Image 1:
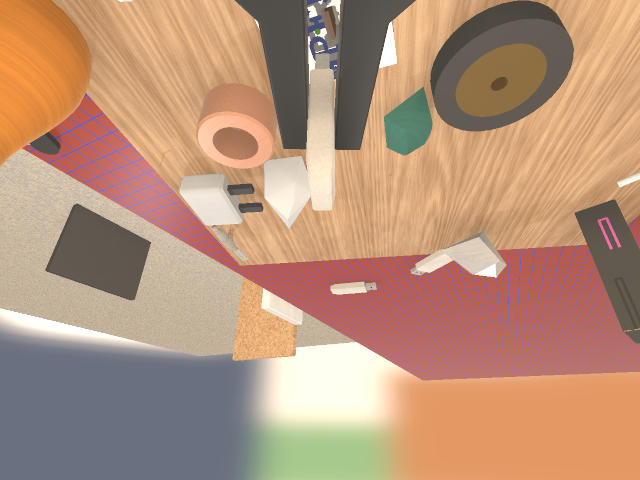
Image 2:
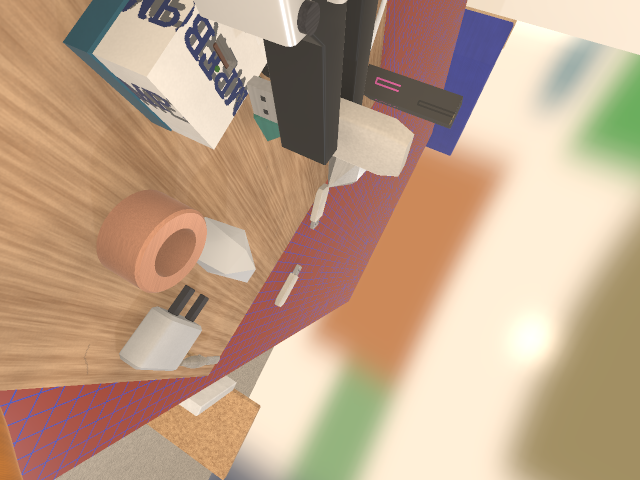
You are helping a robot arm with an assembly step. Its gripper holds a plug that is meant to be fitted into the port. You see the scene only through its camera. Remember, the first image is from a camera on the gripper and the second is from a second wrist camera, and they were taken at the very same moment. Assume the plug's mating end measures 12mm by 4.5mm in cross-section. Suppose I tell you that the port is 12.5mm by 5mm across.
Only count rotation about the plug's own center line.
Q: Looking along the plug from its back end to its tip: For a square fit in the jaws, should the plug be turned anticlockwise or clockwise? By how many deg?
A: Clockwise, 3 degrees
